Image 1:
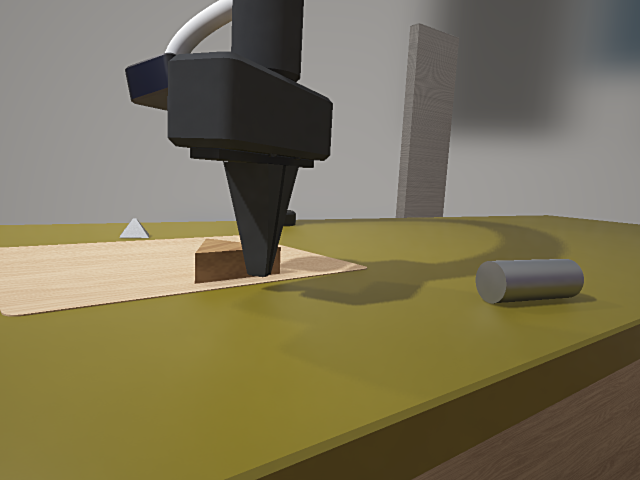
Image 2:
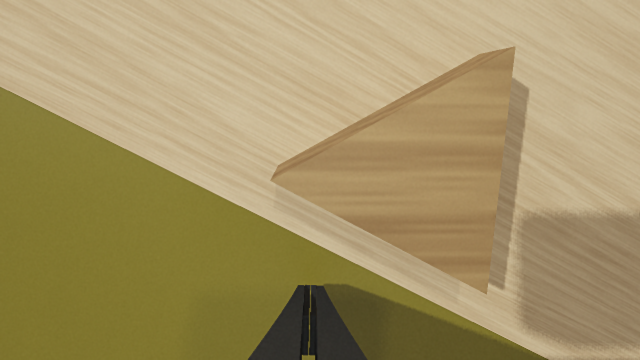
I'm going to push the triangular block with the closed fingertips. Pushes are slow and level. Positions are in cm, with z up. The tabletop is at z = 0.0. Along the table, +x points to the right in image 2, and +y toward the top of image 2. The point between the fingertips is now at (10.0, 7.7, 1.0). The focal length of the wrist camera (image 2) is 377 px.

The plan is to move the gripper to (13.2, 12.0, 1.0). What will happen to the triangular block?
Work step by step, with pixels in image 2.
The push goes from (310, 302) to (416, 172).
In image 2, it goes mostly up.
The center of mass is at (413, 172).
The push's line passes through the center of mass.
Pushing up, through the center of mass, slides it with almost no turn.
Answer: It slides along with almost no turn.

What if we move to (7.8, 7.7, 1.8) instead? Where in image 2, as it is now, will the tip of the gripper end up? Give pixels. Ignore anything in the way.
(239, 316)

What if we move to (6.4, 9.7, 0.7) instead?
(197, 242)
